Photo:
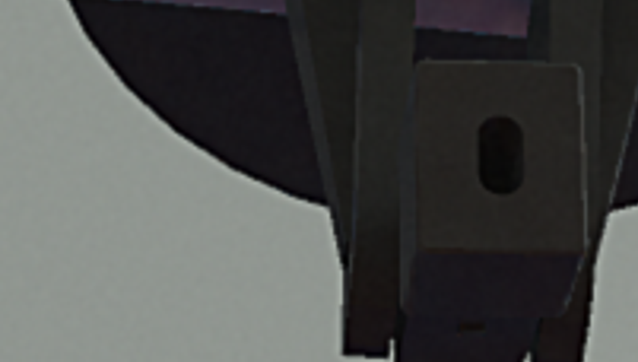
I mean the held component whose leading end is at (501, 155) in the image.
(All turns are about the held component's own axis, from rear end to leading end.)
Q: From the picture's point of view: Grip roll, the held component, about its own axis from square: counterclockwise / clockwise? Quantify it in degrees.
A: counterclockwise, 5°
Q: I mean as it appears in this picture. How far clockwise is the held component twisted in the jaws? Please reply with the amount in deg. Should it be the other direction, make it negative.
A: -5
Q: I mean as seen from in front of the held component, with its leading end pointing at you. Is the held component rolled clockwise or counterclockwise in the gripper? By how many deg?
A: counterclockwise, 5°
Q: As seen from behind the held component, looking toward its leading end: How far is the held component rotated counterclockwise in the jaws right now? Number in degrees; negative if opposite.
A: -5
